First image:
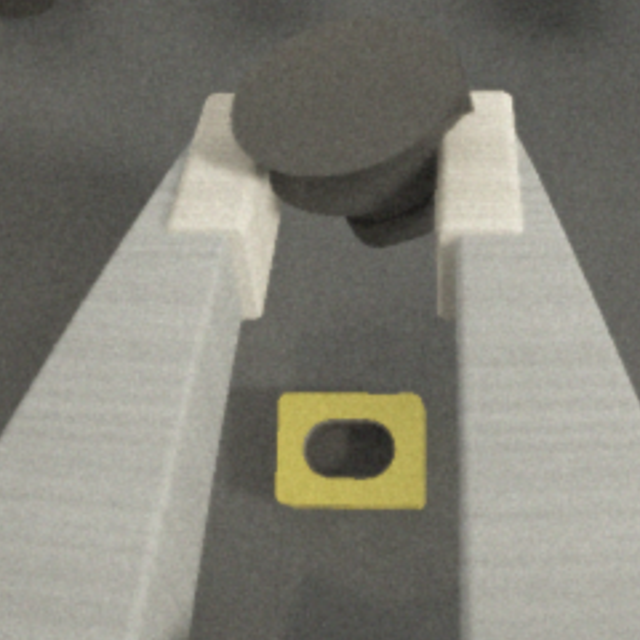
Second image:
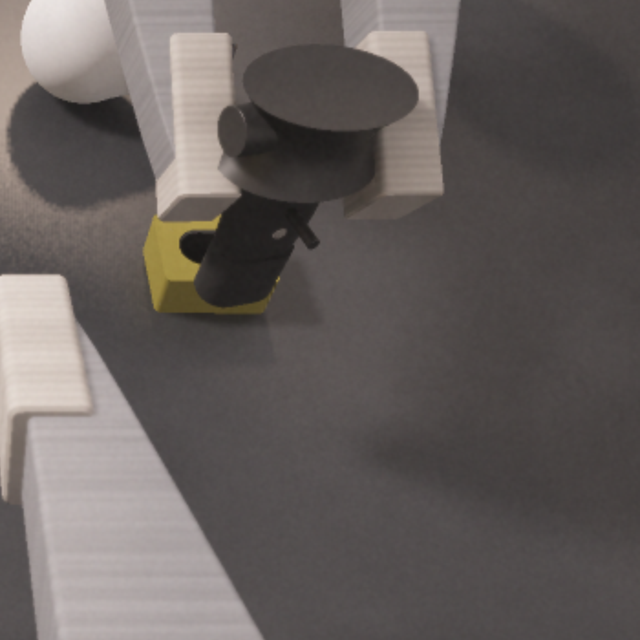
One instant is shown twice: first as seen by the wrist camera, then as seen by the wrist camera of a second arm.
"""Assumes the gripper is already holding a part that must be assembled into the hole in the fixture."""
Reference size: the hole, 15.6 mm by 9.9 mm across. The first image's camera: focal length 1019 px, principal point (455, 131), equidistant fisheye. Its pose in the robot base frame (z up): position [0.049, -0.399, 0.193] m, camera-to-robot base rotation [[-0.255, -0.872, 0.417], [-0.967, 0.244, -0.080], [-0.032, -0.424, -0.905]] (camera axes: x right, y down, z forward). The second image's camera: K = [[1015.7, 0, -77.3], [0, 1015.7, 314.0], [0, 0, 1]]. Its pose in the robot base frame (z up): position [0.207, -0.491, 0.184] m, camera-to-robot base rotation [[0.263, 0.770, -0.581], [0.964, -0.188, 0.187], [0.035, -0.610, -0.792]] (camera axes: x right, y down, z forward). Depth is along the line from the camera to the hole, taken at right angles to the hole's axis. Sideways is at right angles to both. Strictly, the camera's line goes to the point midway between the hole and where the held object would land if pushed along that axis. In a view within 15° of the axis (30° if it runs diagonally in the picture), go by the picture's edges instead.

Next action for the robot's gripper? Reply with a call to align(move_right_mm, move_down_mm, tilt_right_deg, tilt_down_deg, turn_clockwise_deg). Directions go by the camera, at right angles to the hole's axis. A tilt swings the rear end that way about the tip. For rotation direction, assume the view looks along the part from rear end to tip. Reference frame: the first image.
align(-10.6, 34.2, 3, -2, 16)
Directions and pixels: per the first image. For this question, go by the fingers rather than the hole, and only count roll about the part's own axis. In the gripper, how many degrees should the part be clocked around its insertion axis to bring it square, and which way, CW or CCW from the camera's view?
16° CW
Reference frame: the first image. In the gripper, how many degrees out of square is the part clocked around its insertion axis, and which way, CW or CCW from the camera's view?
16° CCW
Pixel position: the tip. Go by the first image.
(397, 216)
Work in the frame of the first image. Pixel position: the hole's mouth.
(348, 448)
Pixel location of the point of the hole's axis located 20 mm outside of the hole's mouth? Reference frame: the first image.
(332, 433)
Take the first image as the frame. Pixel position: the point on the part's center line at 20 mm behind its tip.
(378, 172)
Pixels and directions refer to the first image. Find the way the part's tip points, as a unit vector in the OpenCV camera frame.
[0.09, 0.39, 0.91]
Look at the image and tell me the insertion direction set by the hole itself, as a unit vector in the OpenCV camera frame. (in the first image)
[0.03, 0.42, 0.91]
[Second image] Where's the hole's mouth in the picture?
(215, 247)
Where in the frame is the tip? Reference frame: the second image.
(231, 287)
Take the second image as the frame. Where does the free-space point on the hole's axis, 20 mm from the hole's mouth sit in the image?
(239, 185)
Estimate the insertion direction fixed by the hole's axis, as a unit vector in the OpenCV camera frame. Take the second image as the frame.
[-0.03, 0.61, 0.79]
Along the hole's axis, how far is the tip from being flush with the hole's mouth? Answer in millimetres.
27.4 mm
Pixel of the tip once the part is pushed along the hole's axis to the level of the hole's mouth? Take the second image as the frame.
(195, 370)
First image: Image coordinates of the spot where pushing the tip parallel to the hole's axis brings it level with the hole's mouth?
(410, 267)
